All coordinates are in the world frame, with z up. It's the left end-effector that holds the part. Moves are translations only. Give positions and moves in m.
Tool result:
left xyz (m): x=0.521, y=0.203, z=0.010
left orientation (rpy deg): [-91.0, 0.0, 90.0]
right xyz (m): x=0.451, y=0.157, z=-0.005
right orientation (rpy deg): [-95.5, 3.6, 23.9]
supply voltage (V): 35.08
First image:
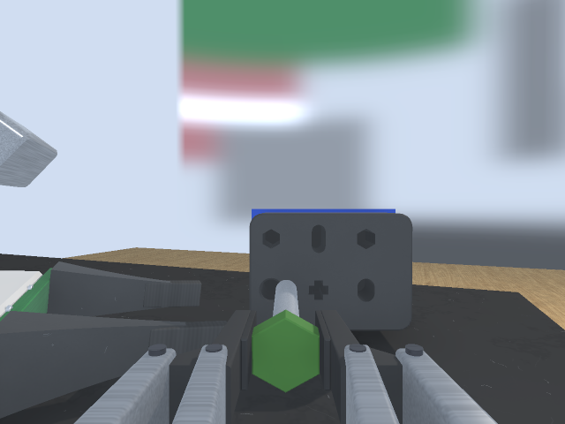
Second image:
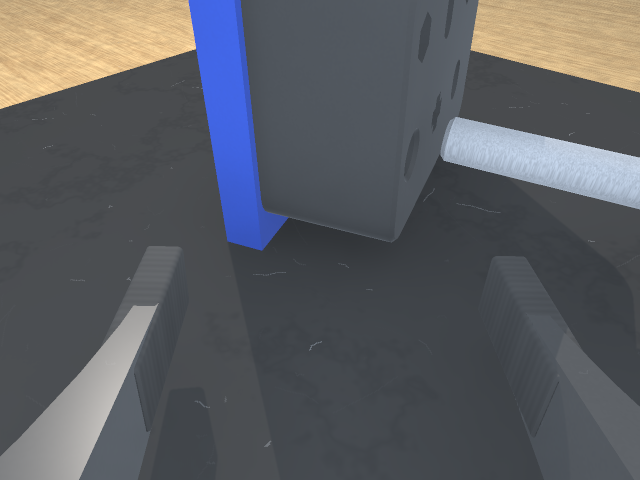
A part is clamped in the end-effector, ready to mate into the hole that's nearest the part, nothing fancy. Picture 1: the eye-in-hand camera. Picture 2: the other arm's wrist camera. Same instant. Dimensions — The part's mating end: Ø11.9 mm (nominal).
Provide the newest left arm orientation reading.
[-91.0, 0.0, 90.0]
